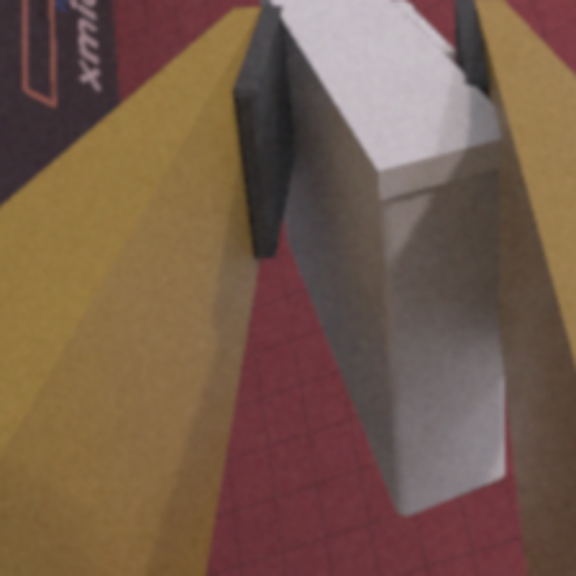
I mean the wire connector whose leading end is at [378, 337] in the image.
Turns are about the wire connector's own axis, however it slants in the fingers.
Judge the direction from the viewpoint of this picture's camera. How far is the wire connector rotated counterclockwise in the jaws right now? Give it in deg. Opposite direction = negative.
21
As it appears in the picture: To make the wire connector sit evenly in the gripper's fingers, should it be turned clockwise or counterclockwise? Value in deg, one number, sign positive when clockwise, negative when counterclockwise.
21
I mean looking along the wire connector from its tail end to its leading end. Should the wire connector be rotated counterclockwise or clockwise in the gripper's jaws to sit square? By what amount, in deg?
clockwise, 21°
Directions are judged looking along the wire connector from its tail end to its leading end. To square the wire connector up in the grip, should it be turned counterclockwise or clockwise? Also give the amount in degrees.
clockwise, 21°
